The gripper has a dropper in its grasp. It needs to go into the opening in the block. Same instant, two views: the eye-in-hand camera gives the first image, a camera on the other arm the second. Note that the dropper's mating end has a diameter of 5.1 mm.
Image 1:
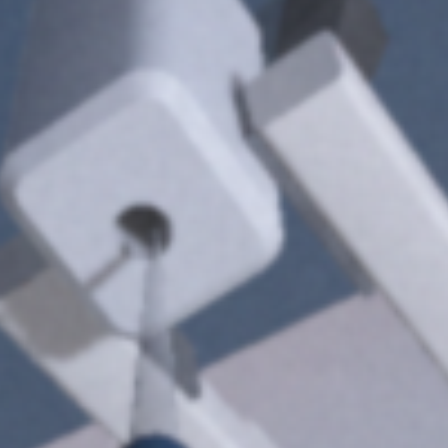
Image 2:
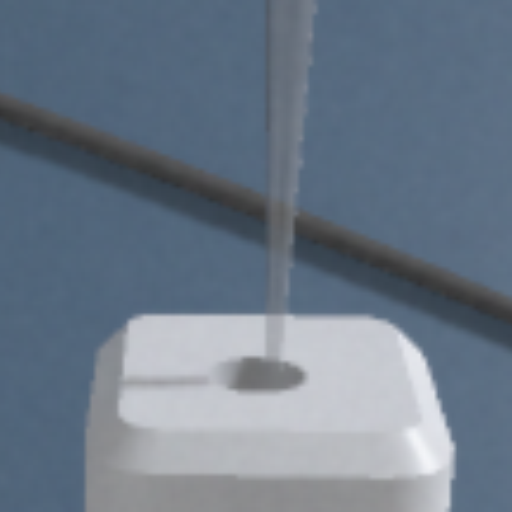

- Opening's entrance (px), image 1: [142, 232]
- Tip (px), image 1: [154, 233]
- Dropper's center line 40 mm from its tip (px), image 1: [154, 413]
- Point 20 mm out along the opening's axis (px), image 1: [139, 314]
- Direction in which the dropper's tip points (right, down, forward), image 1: [0.01, -0.59, 0.80]
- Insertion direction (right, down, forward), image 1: [0.02, -0.59, 0.80]
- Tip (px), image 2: [272, 377]
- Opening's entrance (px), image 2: [256, 374]
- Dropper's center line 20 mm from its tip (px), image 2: [286, 97]
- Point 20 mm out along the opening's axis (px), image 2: [266, 96]
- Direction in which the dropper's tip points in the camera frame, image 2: [-0.02, 0.91, 0.42]
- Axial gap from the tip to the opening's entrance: 0.2 mm
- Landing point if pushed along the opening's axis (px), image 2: [272, 379]
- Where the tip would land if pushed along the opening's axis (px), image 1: [154, 232]
